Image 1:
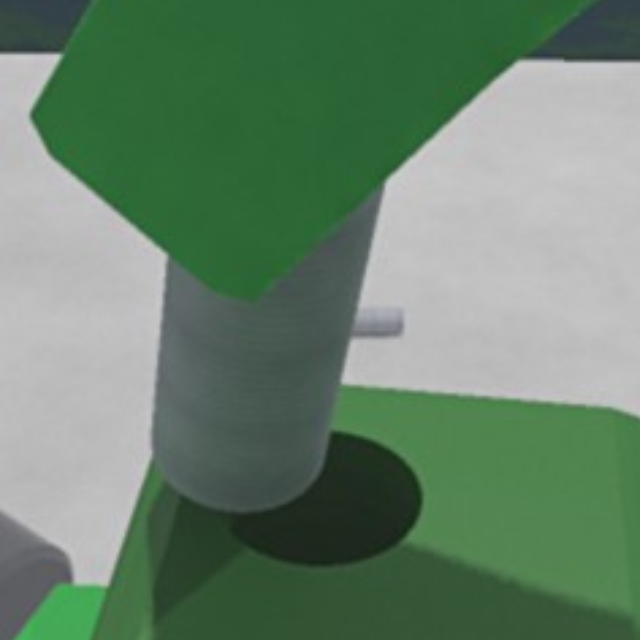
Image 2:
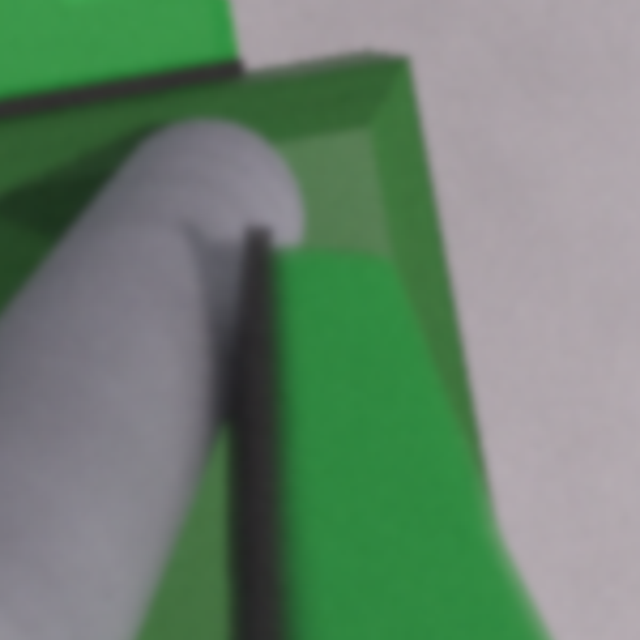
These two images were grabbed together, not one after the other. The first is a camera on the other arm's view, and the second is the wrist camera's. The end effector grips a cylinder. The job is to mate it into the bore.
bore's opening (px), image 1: (320, 494)
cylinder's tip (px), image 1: (239, 439)
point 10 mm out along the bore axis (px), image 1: (328, 279)
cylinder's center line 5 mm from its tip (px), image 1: (252, 355)
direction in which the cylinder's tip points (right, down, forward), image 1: [-0.19, 0.71, 0.68]
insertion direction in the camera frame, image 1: [-0.07, 0.85, 0.51]
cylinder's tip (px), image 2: (208, 215)
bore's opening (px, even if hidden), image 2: (198, 308)
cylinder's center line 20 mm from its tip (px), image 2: (99, 396)
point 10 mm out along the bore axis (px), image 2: (208, 347)
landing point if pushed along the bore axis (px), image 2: (206, 211)
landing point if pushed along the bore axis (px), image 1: (238, 472)
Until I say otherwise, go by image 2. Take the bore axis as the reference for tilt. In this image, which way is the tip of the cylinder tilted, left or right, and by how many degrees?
Right, 11 degrees
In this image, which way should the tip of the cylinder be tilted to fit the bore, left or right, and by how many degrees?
Left, 11 degrees
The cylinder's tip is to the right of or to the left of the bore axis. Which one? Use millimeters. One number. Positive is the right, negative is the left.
+0.3
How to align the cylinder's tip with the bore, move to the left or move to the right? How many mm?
0.3 mm left
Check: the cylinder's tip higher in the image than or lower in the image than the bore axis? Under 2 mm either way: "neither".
higher
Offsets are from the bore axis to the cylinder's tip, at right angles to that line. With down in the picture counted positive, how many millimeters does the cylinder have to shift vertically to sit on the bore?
3.5 mm
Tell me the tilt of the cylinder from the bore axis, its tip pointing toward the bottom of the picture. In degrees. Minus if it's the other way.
-9
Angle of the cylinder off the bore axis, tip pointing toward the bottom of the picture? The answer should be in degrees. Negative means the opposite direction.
-9
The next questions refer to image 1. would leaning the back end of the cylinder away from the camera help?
yes
